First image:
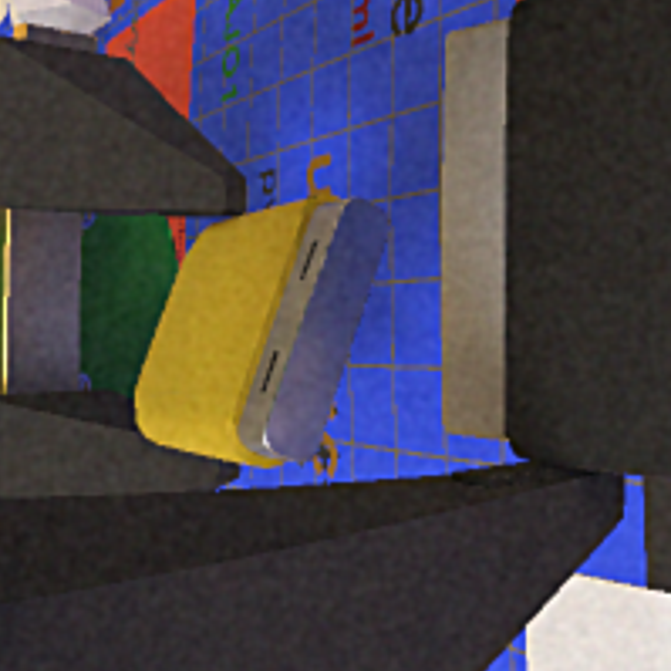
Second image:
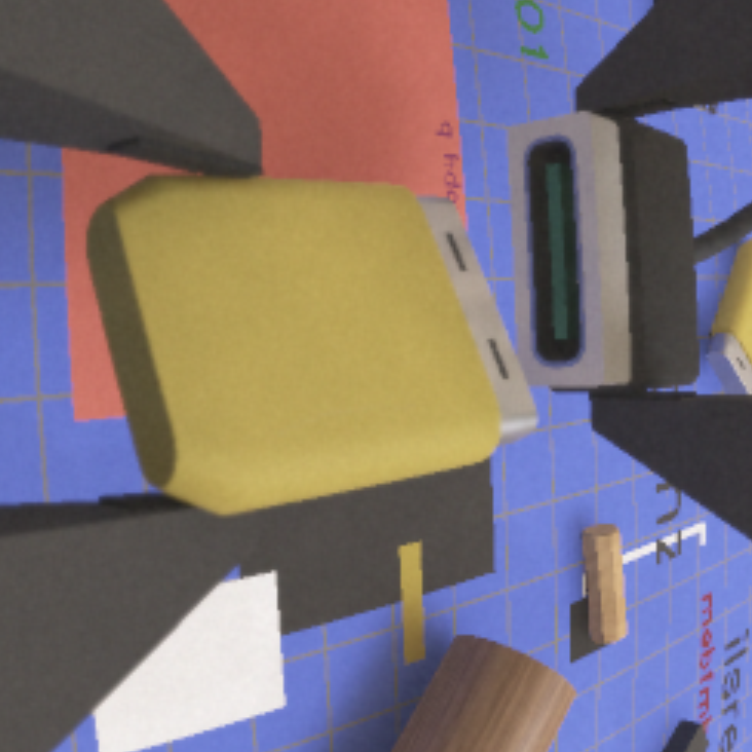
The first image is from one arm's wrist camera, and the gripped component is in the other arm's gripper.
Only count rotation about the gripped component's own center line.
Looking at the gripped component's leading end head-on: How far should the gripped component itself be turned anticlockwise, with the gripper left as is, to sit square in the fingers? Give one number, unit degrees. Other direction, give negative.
23
